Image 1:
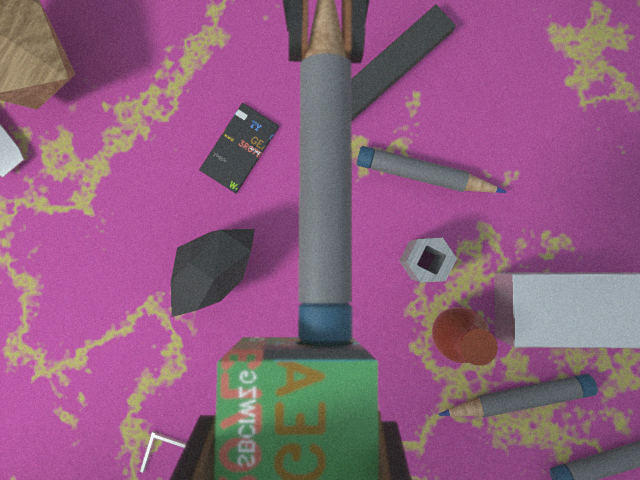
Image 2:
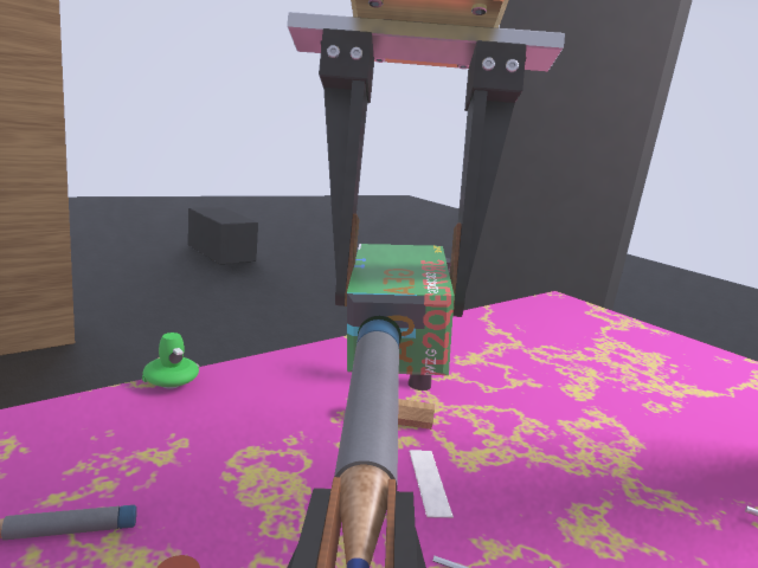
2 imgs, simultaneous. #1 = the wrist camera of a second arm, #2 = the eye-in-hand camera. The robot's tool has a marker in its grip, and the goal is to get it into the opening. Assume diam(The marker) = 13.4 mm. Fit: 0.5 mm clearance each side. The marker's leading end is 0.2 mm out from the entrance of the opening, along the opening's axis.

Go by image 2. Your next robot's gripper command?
It's lined up and straight, so guide it straight in.
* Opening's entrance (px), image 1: (324, 342)
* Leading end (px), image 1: (325, 341)
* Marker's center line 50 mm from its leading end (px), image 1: (325, 144)
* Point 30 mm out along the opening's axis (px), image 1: (324, 221)
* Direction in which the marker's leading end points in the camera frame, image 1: [0.00, 1.00, -0.10]
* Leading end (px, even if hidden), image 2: (378, 337)
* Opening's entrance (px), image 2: (379, 335)
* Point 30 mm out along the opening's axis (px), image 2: (375, 383)
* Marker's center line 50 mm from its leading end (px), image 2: (370, 427)
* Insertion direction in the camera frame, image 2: [0.04, -0.35, 0.94]
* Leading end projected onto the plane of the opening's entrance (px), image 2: (378, 336)
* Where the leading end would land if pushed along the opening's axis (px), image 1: (325, 342)
